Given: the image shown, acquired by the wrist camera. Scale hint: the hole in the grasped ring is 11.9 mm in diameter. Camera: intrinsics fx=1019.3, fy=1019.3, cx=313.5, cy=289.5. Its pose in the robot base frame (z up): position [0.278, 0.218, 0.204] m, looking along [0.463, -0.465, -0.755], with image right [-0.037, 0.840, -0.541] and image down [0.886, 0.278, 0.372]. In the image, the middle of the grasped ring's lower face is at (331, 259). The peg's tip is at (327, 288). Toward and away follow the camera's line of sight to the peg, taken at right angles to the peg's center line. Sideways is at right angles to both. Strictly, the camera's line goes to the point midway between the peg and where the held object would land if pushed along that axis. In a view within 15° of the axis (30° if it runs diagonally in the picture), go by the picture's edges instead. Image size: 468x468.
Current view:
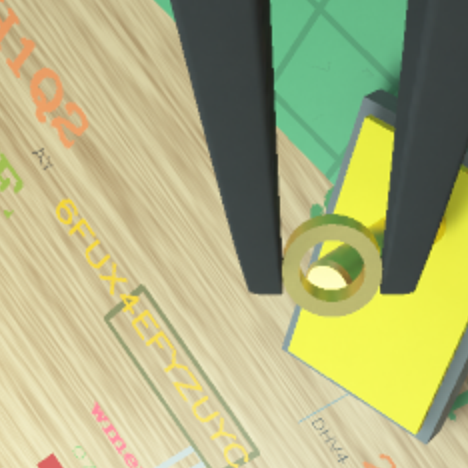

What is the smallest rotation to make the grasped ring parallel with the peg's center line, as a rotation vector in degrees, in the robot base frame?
[33, 4, 0]
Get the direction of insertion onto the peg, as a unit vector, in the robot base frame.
[0.00, 0.00, -1.00]
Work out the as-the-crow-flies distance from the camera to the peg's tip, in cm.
19.9 cm
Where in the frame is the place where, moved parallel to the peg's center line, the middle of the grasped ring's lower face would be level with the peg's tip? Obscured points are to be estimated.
(350, 247)
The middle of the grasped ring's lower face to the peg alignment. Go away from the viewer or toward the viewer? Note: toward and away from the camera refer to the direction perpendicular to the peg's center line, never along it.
away
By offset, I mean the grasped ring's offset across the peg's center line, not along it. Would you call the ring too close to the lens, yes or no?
Yes
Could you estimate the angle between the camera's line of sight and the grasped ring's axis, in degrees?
22
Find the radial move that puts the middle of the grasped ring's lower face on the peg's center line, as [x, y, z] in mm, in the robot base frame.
[10.2, -4.7, 0.0]
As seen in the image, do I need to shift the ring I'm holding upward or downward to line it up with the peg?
downward
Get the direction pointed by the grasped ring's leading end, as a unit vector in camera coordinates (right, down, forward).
[0.00, -0.40, 0.92]
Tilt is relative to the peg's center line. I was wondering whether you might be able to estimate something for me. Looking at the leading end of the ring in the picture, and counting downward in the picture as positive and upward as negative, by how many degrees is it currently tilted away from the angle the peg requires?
-19°
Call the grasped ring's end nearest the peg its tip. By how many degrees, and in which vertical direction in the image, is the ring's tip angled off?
19° up
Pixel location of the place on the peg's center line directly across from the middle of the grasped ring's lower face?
(308, 301)
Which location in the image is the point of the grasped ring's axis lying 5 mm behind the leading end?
(332, 269)
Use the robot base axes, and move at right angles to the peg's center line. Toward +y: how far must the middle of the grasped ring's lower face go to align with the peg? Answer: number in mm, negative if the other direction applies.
-4.7
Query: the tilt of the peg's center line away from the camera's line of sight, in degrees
40
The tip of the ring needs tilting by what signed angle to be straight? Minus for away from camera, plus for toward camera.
+27°
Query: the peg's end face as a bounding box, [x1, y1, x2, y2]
[307, 265, 347, 310]
